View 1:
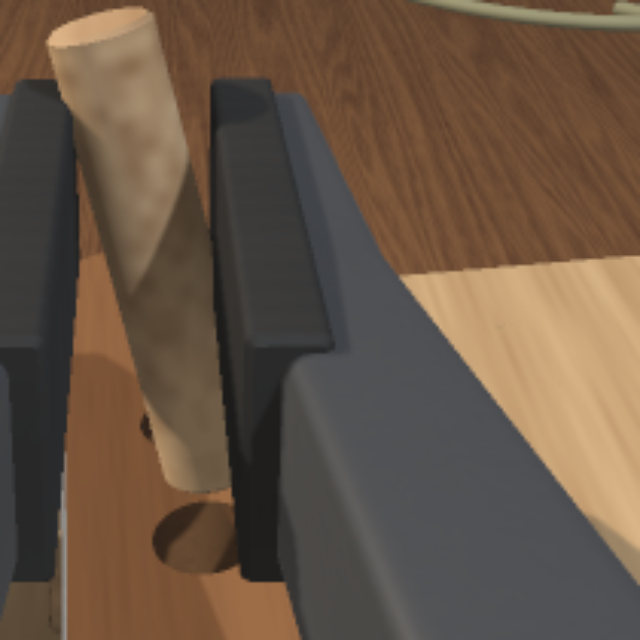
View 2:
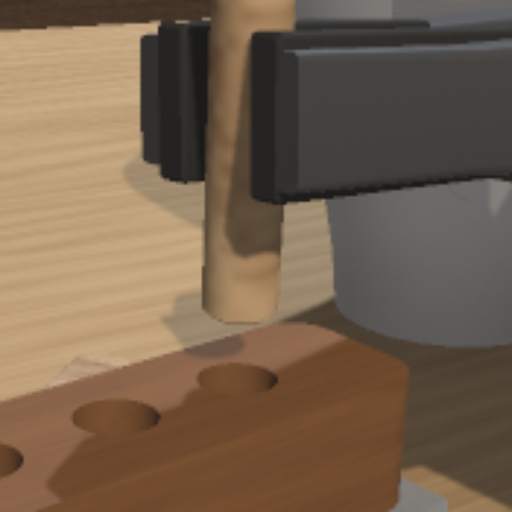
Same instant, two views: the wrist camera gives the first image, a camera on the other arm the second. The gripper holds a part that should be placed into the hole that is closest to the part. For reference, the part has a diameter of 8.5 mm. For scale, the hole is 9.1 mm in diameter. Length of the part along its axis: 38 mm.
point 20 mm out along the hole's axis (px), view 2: [244, 208]
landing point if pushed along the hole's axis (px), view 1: [224, 544]

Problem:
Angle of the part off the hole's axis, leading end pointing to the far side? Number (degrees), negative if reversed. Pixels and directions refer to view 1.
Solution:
-5.7
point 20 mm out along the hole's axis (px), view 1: [179, 329]

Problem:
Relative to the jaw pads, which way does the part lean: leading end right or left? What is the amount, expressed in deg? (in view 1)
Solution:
right, 13.5°
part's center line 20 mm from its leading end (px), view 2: [247, 143]

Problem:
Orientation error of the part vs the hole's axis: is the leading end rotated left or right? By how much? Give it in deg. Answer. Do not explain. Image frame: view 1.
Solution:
right, 7.1°

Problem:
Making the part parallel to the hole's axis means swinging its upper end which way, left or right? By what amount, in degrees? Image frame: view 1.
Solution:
right, 7.1°

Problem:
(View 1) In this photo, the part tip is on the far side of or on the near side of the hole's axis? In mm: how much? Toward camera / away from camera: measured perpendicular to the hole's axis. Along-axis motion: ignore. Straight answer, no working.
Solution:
near side, 1.2 mm

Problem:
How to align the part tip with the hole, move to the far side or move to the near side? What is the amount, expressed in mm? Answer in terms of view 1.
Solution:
far side, 1.2 mm
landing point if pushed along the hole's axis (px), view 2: [237, 371]
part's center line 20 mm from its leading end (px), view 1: [156, 242]
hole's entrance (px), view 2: [237, 378]
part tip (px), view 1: [215, 465]
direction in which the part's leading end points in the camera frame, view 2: [-0.11, 0.87, 0.47]
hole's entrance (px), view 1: [205, 536]
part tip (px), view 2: [239, 308]
